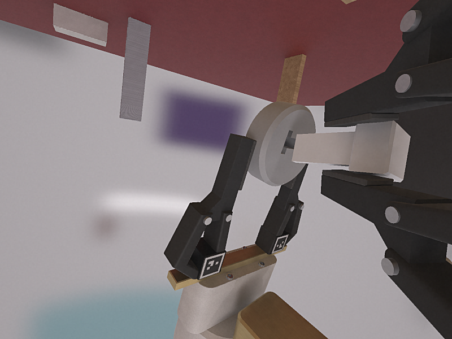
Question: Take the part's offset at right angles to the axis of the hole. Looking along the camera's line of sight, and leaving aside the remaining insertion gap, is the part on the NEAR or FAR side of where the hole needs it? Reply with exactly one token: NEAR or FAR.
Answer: NEAR

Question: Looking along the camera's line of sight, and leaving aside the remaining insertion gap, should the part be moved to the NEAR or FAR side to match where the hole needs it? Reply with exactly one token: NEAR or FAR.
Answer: FAR

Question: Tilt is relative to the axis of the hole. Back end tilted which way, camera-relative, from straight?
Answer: Toward the camera.

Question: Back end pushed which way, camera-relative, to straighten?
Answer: Away from the camera.

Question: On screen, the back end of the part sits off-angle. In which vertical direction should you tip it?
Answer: Down

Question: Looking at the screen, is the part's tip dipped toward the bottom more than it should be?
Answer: Yes

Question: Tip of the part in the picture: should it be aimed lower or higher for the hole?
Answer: higher

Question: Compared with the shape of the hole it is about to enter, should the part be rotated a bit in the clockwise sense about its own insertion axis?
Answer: No

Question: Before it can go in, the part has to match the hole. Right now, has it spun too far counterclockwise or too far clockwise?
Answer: clockwise
